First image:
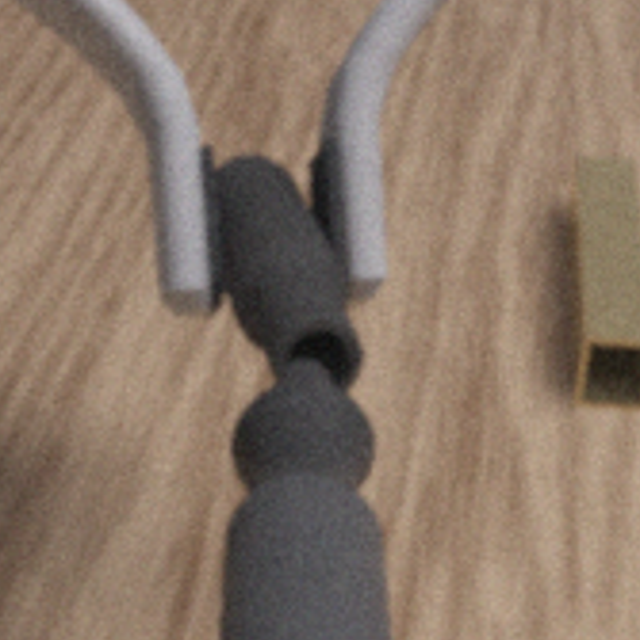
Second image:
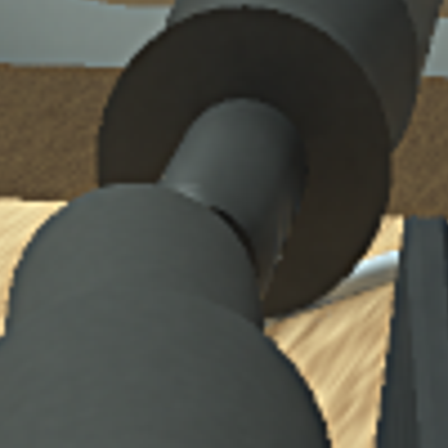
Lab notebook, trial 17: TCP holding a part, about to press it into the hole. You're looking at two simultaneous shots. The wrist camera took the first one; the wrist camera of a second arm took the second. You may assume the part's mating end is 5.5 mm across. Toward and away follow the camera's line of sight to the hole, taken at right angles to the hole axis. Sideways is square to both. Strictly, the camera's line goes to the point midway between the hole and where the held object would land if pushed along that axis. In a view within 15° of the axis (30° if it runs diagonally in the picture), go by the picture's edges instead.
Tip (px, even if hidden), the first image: [302, 383]
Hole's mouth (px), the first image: [318, 362]
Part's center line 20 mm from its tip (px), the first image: [303, 484]
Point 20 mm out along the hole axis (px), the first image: [359, 455]
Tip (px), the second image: [196, 267]
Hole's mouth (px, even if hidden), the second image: [134, 311]
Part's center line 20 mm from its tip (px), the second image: [261, 130]
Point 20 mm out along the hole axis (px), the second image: [134, 156]
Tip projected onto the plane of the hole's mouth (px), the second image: [199, 309]
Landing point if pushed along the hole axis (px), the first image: [294, 363]

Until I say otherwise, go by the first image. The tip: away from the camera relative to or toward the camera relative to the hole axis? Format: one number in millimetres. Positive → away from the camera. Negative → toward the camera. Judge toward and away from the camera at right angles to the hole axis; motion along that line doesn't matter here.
-1

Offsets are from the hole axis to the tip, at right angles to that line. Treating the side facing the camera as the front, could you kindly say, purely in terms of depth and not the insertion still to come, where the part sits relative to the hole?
In front of it

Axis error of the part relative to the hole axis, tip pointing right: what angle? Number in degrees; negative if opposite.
9
